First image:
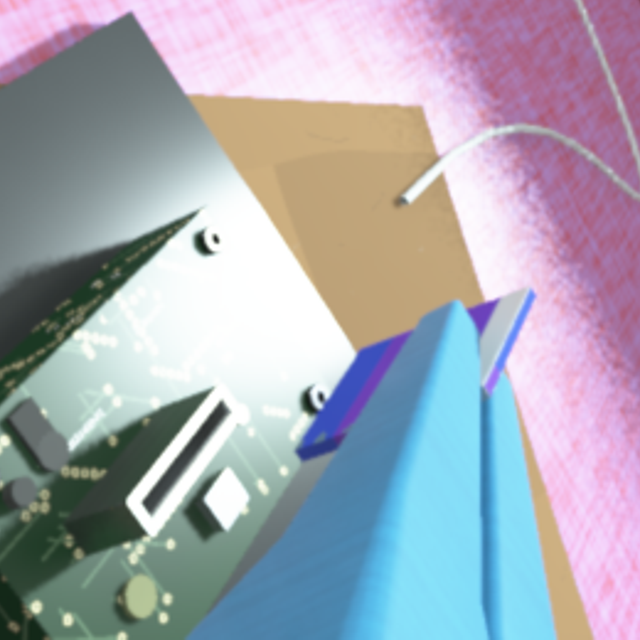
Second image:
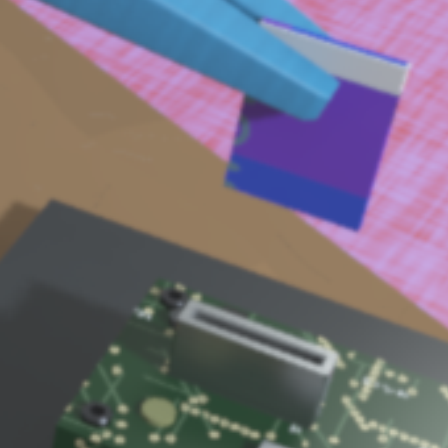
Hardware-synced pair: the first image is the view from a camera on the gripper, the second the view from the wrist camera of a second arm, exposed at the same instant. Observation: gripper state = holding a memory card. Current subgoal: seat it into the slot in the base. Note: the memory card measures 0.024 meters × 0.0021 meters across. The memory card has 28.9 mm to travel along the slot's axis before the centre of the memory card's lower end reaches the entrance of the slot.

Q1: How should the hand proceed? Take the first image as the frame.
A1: It's lined up and straight, so guide it straight in.
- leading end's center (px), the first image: [331, 402]
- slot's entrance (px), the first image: [189, 454]
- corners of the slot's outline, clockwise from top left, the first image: [222, 399], [230, 411], [151, 516], [142, 502]
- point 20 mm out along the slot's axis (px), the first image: [286, 420]
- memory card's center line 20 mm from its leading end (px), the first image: [441, 363]
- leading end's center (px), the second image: [291, 206]
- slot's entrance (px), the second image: [257, 336]
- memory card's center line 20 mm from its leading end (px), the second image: [317, 106]
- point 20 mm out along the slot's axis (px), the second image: [280, 249]
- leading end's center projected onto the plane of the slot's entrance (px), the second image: [257, 335]
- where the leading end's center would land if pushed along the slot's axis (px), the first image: [188, 453]
